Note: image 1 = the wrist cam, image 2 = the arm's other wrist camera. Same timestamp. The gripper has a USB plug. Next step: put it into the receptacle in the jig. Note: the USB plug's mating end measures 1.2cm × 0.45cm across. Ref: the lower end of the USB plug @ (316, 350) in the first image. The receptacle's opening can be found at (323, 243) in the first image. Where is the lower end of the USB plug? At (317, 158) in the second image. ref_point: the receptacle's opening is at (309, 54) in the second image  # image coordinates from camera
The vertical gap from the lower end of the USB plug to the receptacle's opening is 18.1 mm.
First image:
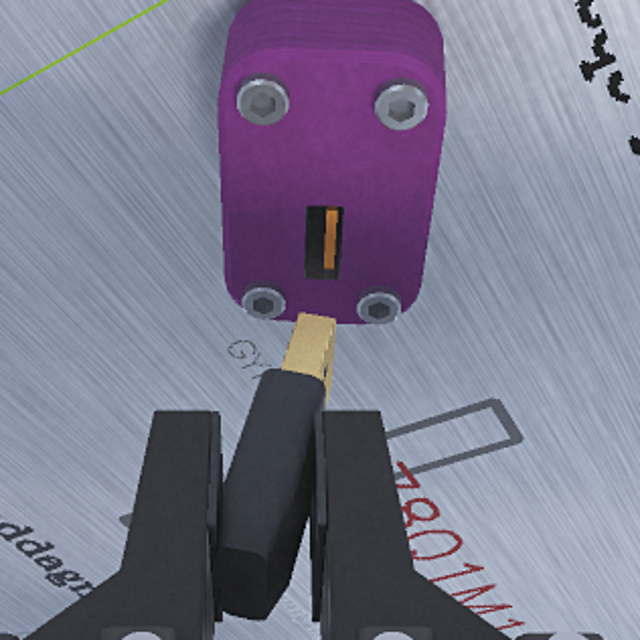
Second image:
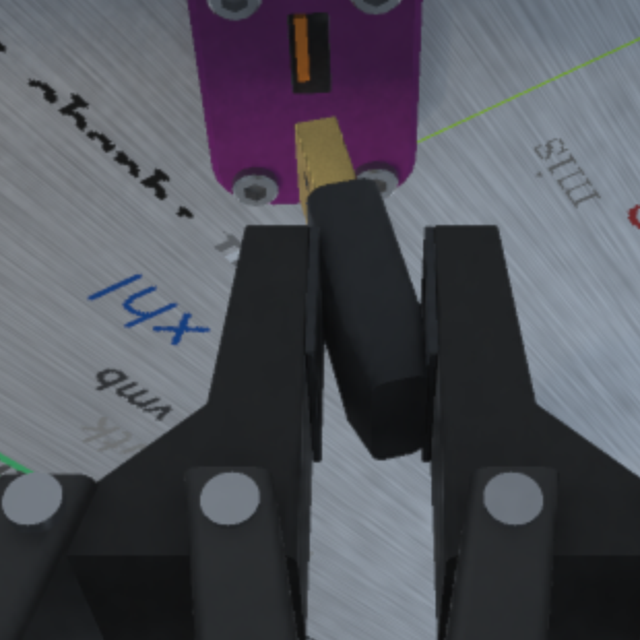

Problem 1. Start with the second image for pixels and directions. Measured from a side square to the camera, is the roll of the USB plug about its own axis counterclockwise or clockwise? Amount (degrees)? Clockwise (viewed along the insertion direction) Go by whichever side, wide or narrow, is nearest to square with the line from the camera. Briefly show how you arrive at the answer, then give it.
Across its tip, its midline runs from (296, 162) to (337, 155)
Square to the camera, that would run from (297, 165) to (336, 152)
So it's rolled about 10° clockwise
Answer: 10° clockwise
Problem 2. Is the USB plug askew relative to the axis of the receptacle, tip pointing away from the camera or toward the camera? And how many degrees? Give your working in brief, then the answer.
If it were straight, the USB plug would be seen about 46° from end-on
It's seen about 46° from end-on
Its back end leans 46 - 46 = 0°
Answer: 0°
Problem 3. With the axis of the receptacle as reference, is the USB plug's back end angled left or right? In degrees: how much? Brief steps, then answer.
Tip at (317, 158)
30 mm back along its center line: (387, 382)
If it were straight, that would be at (328, 390)
The difference has a component of 58.7 px right
At about 10.68 px/mm, that's 58.7 / 10.68 = 5.5 mm
Its back end leans asin(5.5 / 30) = 11° that way, so its tip points left
Answer: 11° right
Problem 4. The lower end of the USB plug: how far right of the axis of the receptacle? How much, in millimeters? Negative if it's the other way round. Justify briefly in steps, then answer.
Tip at (317, 158), receptacle at (309, 54)
Gap along the axis ≈ 18.1 mm
Pushed straight in, it lands at (311, 47)
Its miss has a component of 1.9 px right
Scale that way ≈ 8.52 px/mm
Offset = 1.9 / 8.52 = 0.2 mm
Answer: 0.2
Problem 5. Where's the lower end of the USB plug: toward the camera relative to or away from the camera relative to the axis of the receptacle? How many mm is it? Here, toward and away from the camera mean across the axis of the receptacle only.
1.1 mm toward
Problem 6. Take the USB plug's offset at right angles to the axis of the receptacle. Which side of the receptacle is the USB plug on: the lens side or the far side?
the lens side
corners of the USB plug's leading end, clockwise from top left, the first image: (299, 310), (337, 317), (332, 386), (297, 380)
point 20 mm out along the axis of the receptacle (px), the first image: (317, 355)
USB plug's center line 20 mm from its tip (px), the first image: (276, 477)
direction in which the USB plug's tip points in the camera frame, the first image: [0.25, -0.78, 0.58]
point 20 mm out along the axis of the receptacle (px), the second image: (316, 178)
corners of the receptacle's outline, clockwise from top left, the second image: (286, 13), (328, 12), (331, 92), (292, 94)
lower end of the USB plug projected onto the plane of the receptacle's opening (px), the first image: (321, 250)
